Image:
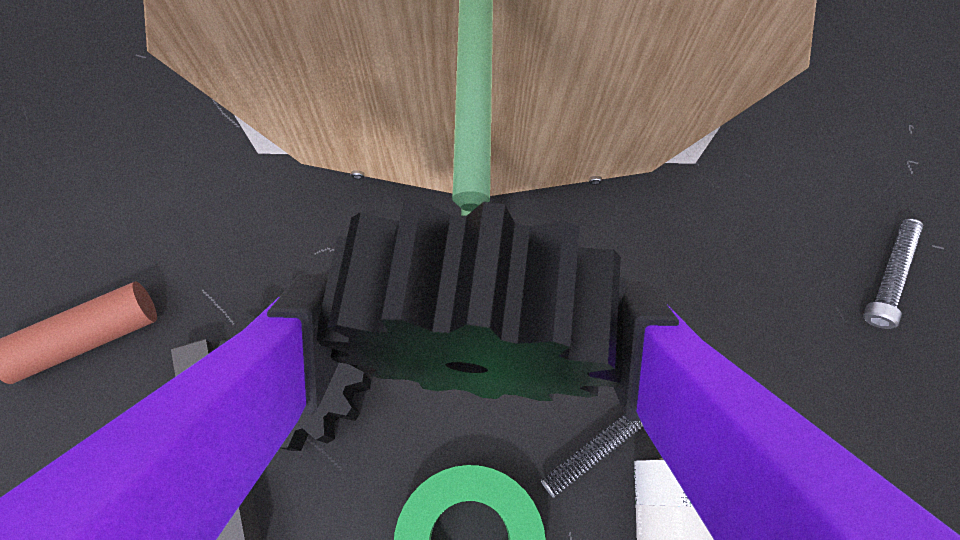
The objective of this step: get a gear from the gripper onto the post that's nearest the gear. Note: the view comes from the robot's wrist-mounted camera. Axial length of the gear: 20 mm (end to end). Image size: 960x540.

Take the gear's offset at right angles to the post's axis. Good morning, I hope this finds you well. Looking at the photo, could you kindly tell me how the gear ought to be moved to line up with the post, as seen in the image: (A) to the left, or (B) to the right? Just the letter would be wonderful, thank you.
A

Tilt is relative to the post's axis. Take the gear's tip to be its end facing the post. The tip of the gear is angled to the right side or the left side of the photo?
It is angled to the right side.

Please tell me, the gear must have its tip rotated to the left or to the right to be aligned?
To the left.

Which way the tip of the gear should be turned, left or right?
It should be turned to the left.

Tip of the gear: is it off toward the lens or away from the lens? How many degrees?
Away from the lens, 2.9°
